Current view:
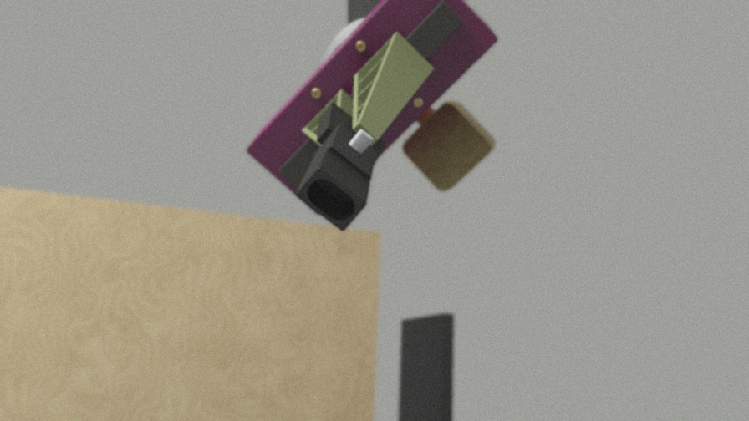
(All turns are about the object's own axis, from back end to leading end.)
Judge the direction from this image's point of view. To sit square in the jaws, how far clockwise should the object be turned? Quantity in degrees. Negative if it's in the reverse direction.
5
